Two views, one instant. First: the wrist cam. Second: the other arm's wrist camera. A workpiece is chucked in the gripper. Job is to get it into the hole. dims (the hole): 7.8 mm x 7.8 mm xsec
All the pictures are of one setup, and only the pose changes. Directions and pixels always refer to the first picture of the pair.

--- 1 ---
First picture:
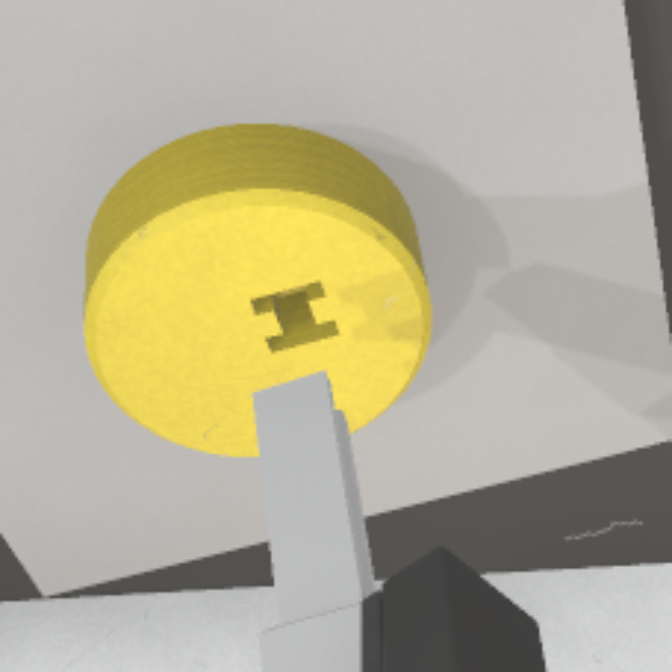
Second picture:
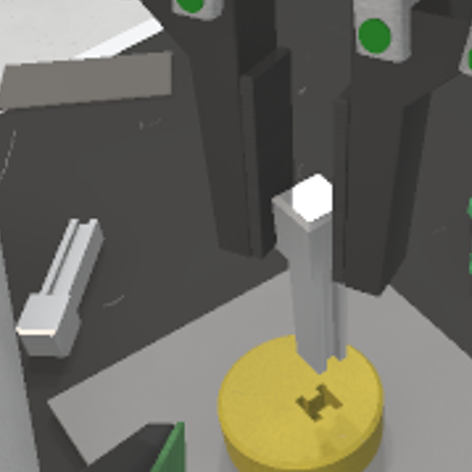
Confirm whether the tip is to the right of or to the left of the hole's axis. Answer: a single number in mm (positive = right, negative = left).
-0.5

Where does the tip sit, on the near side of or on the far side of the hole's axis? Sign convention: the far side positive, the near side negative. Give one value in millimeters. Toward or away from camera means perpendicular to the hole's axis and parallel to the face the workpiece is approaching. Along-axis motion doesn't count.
-1.8

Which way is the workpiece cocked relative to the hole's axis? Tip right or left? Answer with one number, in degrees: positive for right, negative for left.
-1

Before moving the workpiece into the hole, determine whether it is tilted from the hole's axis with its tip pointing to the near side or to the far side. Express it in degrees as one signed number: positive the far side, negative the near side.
0

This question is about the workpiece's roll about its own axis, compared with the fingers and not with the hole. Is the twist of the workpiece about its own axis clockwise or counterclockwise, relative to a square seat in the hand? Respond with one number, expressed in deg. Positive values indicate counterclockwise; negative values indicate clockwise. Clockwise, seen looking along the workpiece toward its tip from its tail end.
-26

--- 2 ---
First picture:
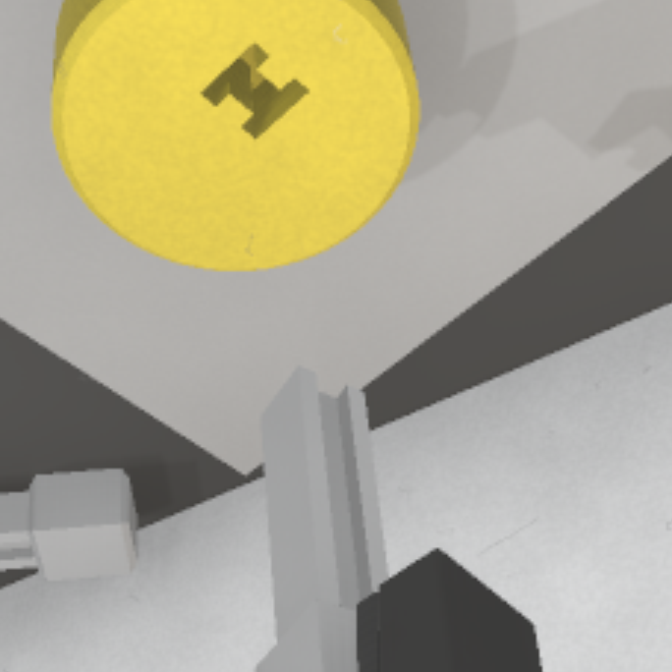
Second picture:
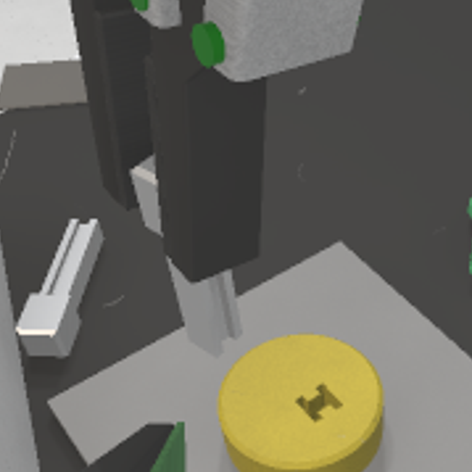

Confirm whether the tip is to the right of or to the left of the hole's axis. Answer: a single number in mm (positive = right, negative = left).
2.8

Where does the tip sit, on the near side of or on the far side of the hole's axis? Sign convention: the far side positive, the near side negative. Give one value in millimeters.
19.2

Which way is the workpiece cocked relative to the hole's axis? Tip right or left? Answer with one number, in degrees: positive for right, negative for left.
0

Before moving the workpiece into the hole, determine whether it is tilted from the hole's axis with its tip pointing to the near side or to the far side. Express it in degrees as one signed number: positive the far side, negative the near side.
0

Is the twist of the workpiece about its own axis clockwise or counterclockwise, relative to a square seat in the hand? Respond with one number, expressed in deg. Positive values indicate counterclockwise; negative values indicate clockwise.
15

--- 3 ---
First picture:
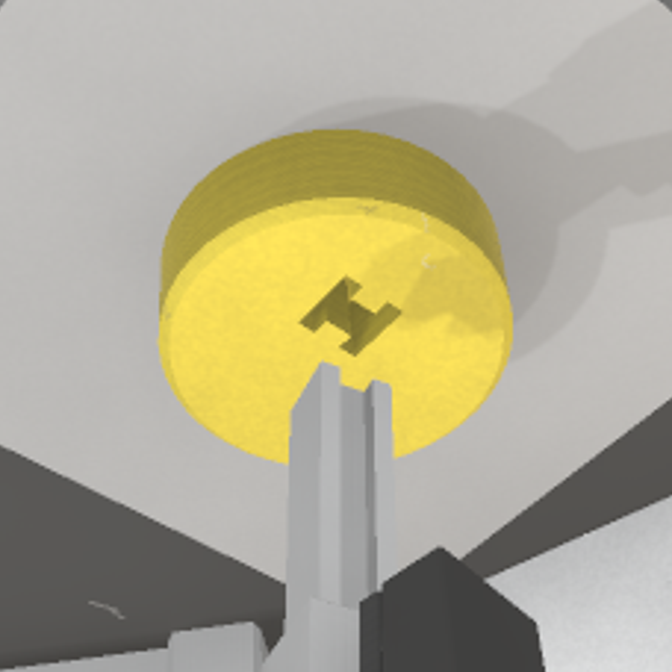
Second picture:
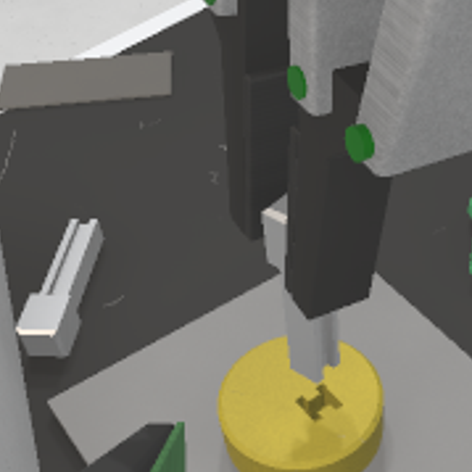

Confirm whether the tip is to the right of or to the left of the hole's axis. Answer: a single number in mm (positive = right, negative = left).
-1.7

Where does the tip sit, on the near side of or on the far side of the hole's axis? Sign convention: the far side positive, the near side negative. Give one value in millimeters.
0.6

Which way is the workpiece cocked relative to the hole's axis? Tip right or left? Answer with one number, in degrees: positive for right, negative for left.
3

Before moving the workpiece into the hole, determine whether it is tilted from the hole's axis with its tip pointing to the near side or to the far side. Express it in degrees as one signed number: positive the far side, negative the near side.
0

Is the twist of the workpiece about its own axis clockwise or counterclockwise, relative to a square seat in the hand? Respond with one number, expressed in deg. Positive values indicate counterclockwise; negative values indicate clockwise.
22

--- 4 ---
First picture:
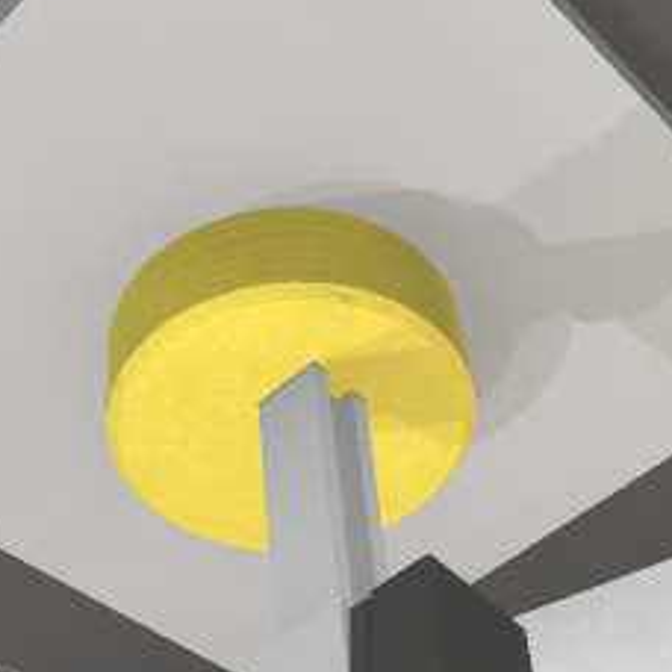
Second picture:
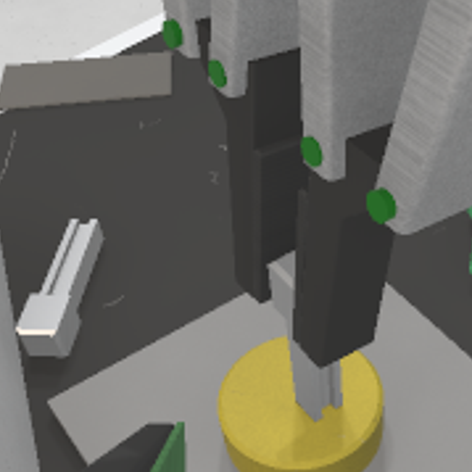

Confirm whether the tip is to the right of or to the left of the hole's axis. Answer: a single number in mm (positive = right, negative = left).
0.0

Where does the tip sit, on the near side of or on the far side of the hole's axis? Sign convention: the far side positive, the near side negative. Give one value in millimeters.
0.0

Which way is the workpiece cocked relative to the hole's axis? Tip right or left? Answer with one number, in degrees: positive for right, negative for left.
0

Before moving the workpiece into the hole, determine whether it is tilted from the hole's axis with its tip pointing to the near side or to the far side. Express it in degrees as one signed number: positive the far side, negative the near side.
0

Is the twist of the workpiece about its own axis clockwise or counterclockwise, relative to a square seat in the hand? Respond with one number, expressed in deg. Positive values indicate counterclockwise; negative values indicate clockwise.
0
